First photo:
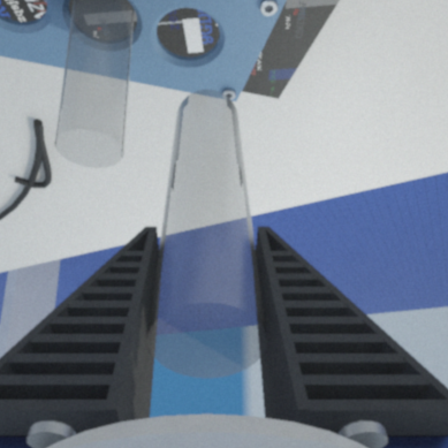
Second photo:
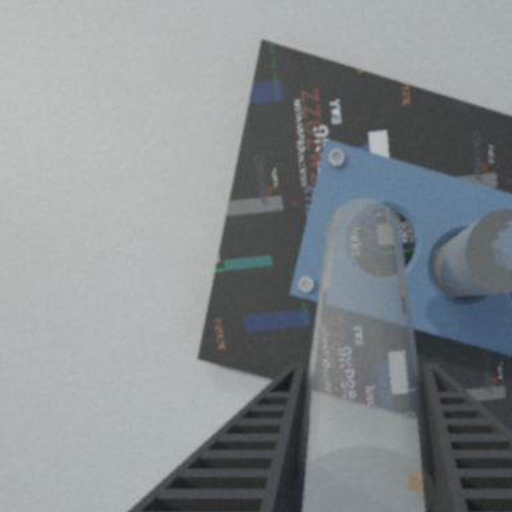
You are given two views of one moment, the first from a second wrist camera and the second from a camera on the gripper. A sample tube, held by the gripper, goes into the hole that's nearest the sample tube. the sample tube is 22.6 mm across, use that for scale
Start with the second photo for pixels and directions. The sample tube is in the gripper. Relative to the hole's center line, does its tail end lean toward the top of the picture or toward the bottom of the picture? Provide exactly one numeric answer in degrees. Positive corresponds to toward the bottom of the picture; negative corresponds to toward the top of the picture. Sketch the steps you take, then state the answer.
Tip at (363, 234)
50 mm back along its center line: (363, 320)
If it were straight, that would be at (364, 203)
The difference has a component of 114.7 px toward the bottom of the picture
At about 4.63 px/mm, that's 114.7 / 4.63 = 24.8 mm
Its tail end leans asin(24.8 / 50) = 30° that way, so its tip points toward the top of the picture
Final answer: +30

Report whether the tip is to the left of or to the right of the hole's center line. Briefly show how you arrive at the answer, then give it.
Tip at (363, 234), hole at (383, 242)
Gap along the axis ≈ 39.3 mm
Pushed straight in, it lands at (363, 248)
Its miss has a component of 20.3 px to the left
Scale that way ≈ 2.6 px/mm
Offset = 20.3 / 2.6 = 7.8 mm
Final answer: Left

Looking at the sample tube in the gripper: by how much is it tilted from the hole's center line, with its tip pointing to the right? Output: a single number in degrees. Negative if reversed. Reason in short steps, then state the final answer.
Tip at (363, 234)
50 mm back along its center line: (363, 320)
If it were straight, that would be at (364, 203)
The difference has a component of 0.9 px to the left
At about 4.44 px/mm, that's 0.9 / 4.44 = 0.2 mm
Its tail end leans asin(0.2 / 50) = 0° that way
Final answer: 0

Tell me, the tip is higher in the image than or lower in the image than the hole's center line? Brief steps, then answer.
Tip at (363, 234), hole at (383, 242)
Gap along the axis ≈ 39.3 mm
Pushed straight in, it lands at (363, 248)
Its miss has a component of 5.5 px toward the bottom of the picture
Scale that way ≈ 2.73 px/mm
Offset = 5.5 / 2.73 = 2.0 mm
Final answer: Lower
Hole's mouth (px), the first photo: (188, 39)
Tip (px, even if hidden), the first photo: (207, 119)
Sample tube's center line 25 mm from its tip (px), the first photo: (207, 152)
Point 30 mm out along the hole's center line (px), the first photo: (186, 102)
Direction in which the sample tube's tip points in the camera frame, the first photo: [0.00, -0.67, 0.74]
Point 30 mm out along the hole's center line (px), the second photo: (387, 231)
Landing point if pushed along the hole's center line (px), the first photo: (207, 35)
